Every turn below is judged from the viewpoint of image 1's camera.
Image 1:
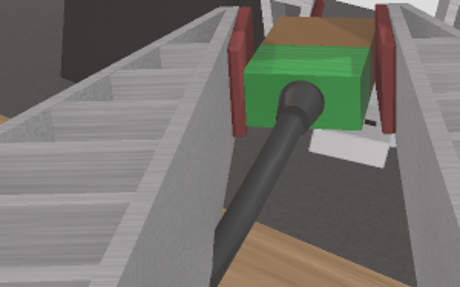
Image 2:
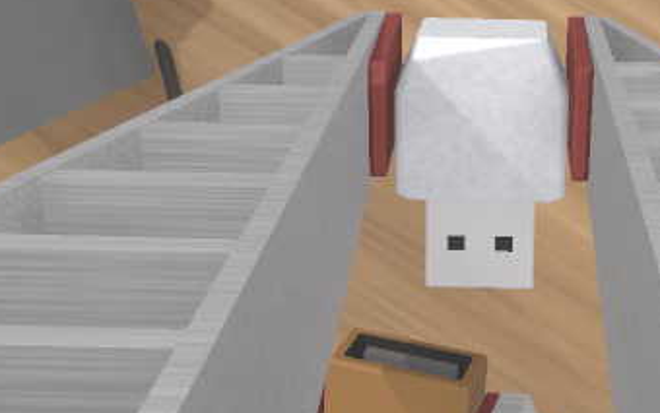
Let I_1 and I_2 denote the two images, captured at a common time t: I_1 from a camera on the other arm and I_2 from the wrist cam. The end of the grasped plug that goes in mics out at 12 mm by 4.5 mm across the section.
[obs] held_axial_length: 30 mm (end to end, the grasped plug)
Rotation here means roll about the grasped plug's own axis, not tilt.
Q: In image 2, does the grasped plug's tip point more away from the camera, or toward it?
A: away
